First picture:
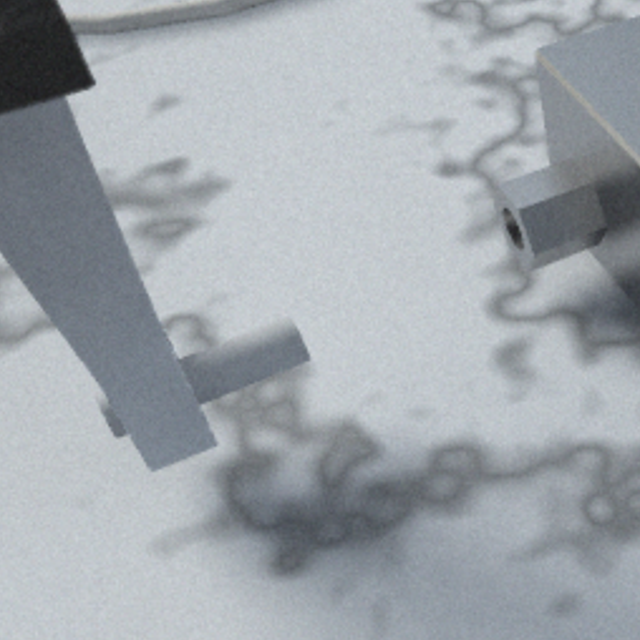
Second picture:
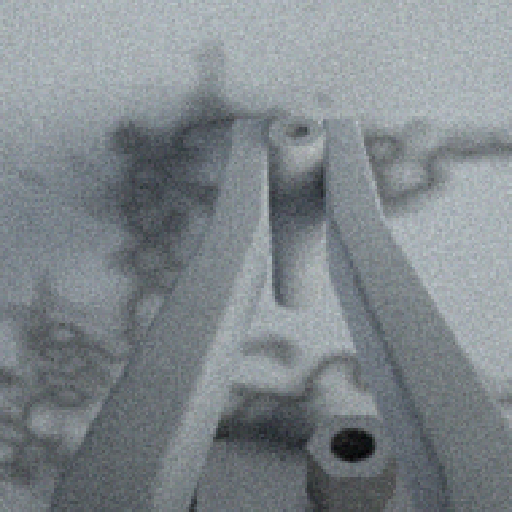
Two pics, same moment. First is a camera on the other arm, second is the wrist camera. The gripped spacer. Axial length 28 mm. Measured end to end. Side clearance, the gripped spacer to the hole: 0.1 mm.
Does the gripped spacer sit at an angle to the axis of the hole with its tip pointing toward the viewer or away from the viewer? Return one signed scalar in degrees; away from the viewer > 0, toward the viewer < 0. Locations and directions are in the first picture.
-0.2

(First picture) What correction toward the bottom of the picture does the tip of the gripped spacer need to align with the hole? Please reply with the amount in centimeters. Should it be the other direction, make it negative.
-0.38

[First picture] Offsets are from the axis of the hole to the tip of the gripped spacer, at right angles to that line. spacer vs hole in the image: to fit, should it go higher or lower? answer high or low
high

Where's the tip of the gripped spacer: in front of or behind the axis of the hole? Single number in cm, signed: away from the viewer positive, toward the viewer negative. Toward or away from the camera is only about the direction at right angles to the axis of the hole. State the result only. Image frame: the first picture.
-0.76
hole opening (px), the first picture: [513, 229]
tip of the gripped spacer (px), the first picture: [300, 338]
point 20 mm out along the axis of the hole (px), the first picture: [396, 273]
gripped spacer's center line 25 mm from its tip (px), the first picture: [125, 407]
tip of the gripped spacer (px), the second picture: [298, 293]
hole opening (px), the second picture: [352, 445]
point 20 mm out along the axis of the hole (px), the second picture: [355, 365]
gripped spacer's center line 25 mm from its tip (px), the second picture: [296, 148]
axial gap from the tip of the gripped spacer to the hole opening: 3.77 cm
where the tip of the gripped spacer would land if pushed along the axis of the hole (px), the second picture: [301, 456]
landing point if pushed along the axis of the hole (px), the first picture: [534, 247]
